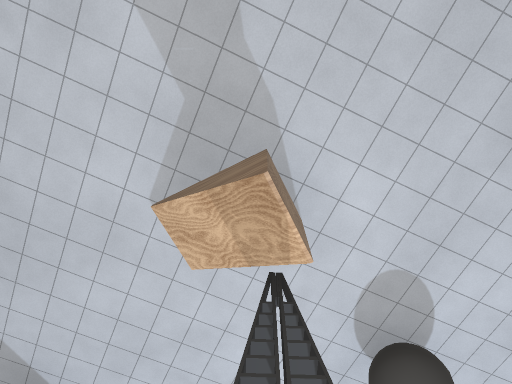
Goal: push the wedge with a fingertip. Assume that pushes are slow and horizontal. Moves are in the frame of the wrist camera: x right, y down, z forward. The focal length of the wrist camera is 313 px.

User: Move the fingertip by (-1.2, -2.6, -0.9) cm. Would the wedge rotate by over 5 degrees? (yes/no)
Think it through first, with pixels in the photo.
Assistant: The push goes from (275, 276) to (256, 236).
In the photo, it goes mostly up.
The center of mass is at (241, 215).
The push's line passes through the center of mass.
Pushing up, through the center of mass, slides it with almost no turn.
Answer: no
